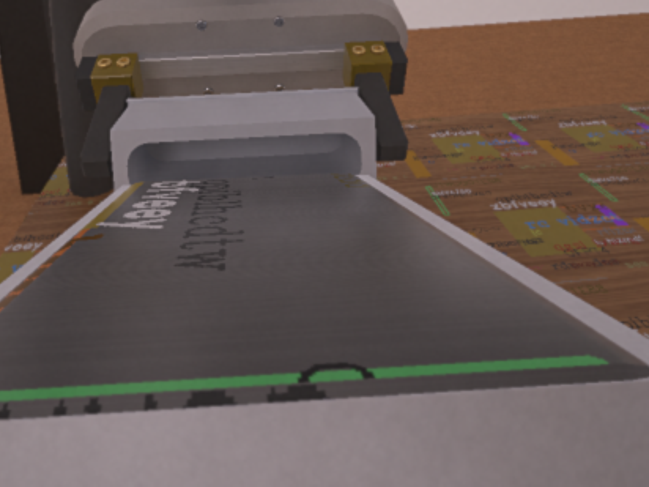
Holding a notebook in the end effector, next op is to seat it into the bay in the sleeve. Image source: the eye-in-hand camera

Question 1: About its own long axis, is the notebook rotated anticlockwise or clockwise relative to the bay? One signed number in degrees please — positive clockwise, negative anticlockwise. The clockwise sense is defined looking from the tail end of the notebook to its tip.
1
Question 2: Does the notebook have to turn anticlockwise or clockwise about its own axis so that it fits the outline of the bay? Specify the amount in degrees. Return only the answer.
anticlockwise, 1 degree
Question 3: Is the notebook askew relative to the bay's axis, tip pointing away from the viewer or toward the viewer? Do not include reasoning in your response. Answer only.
away
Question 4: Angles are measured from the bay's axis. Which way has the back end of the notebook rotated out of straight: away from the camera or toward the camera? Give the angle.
Toward the camera, 15°
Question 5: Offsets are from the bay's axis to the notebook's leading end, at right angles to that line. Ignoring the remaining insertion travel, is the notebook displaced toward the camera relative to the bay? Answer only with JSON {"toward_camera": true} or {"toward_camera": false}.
{"toward_camera": false}
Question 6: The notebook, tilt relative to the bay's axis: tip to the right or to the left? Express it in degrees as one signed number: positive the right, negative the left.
-1
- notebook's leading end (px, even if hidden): (245, 206)
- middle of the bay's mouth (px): (245, 165)
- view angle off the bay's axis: 22 degrees
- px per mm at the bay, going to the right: 2.9
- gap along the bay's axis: 14.2 mm
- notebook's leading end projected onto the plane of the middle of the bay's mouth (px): (245, 187)
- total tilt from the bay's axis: 15 degrees
